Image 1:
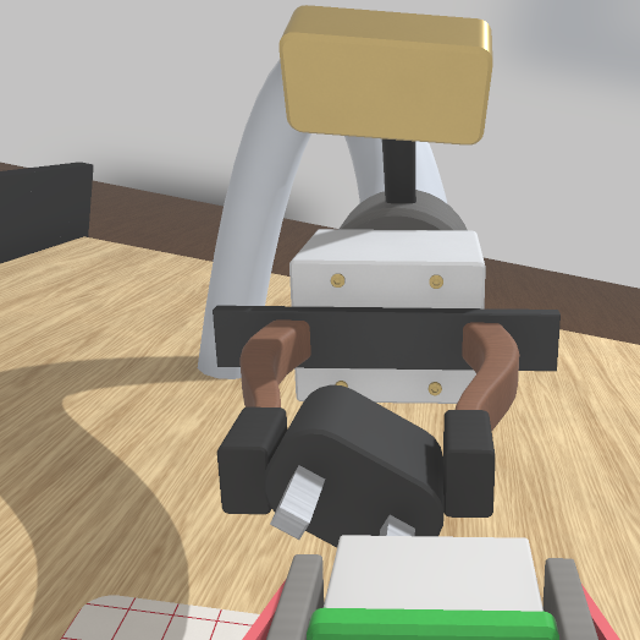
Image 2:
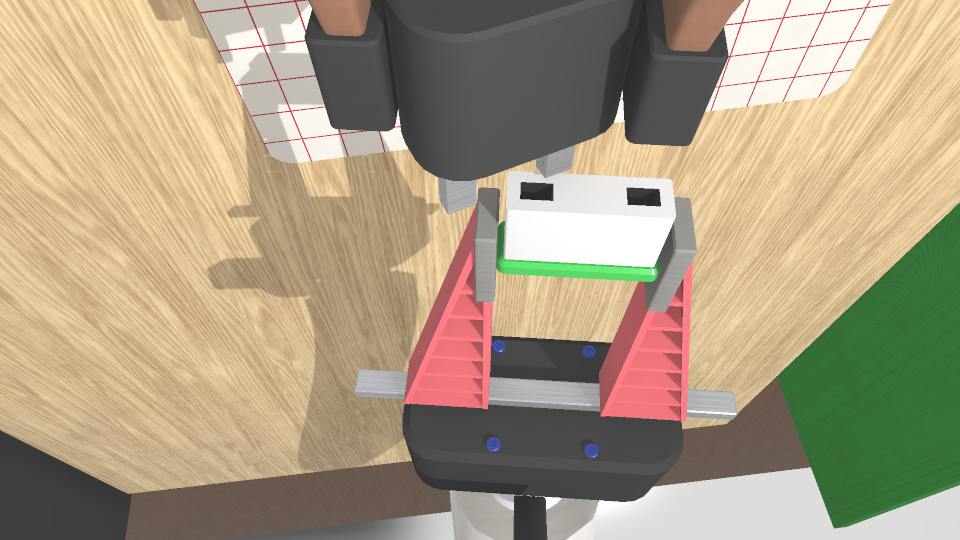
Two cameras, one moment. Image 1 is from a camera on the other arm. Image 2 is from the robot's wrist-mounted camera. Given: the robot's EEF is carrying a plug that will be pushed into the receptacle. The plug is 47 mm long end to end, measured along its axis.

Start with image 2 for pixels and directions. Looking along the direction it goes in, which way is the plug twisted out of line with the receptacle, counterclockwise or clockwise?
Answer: It's twisted 30° counterclockwise out of line.

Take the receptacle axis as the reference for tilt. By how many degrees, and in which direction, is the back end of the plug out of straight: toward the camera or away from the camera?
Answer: 3°, away from the camera

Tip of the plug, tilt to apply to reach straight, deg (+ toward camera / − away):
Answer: -3°

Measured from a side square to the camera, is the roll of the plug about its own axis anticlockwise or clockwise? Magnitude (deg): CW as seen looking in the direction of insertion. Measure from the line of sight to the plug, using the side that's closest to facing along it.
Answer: Anticlockwise, 30°

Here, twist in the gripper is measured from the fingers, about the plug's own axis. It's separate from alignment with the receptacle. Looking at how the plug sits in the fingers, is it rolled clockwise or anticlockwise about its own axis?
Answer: Anticlockwise
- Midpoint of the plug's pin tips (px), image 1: [340, 553]
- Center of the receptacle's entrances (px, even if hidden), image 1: [433, 561]
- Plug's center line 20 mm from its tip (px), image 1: [354, 498]
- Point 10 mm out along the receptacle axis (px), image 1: [434, 528]
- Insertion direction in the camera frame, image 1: [-0.01, 0.23, -0.97]
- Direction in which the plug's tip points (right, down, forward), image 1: [-0.01, 0.17, -0.99]
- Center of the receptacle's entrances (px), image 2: [590, 194]
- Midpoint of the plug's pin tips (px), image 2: [506, 186]
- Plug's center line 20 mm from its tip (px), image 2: [510, 111]
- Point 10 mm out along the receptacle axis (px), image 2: [597, 162]
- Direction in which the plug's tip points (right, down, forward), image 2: [0.00, 0.57, 0.82]
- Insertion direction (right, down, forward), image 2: [0.00, 0.52, 0.86]
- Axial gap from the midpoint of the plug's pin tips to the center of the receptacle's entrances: 1.5 mm
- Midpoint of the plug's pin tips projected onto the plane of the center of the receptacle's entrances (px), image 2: [506, 190]
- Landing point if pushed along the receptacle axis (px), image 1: [339, 558]
